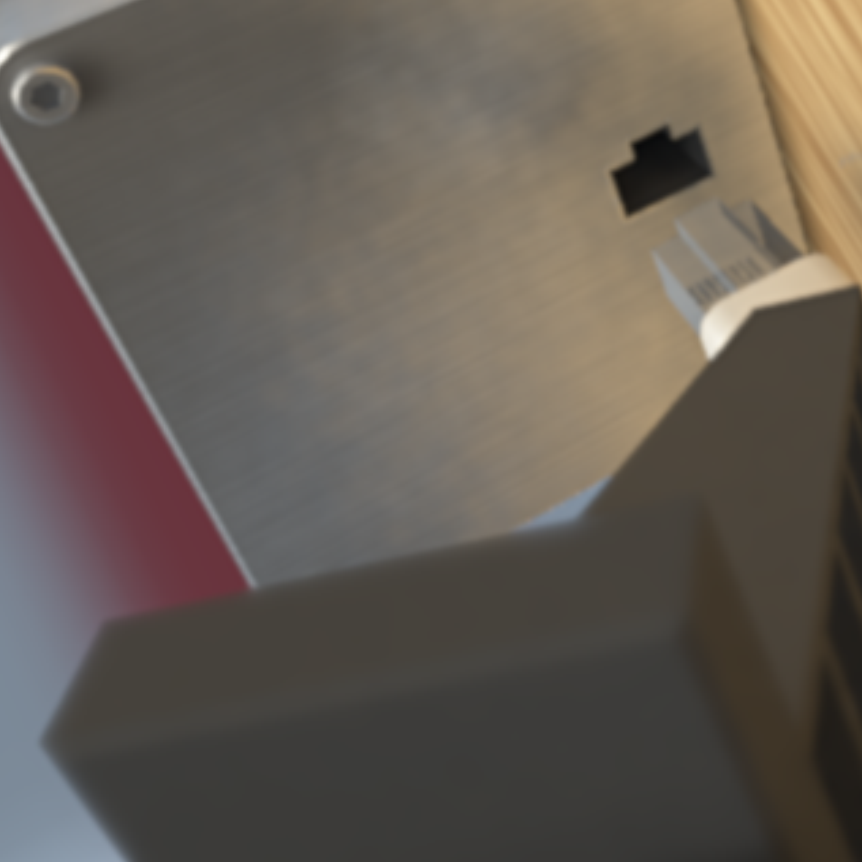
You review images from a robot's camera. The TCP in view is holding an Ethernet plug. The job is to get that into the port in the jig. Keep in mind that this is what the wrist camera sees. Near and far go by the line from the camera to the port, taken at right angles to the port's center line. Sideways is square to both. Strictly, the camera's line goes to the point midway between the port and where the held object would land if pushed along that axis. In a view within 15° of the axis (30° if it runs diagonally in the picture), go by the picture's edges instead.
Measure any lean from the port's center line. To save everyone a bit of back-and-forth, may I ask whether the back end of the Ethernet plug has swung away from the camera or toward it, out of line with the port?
Away
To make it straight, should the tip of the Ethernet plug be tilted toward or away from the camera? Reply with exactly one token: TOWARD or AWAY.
AWAY
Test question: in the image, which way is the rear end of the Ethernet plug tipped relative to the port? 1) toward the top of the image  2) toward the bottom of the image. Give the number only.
2
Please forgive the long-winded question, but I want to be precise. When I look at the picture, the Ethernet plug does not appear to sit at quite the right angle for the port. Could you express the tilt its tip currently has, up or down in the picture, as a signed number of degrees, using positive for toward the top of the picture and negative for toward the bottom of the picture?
+4°
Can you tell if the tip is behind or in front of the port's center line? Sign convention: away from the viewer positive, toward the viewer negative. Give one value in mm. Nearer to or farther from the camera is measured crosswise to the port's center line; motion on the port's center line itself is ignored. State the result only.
-4.0
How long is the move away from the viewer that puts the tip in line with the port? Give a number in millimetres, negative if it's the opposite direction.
4.0
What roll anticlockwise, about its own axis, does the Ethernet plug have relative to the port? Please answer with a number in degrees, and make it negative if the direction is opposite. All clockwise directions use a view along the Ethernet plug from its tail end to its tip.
1
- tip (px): (708, 246)
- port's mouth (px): (662, 173)
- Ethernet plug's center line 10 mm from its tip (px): (750, 294)
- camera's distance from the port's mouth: 18.8 cm
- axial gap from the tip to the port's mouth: 22.2 mm
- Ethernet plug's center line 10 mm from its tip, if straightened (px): (751, 286)
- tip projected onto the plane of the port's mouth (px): (625, 170)
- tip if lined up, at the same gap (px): (747, 248)
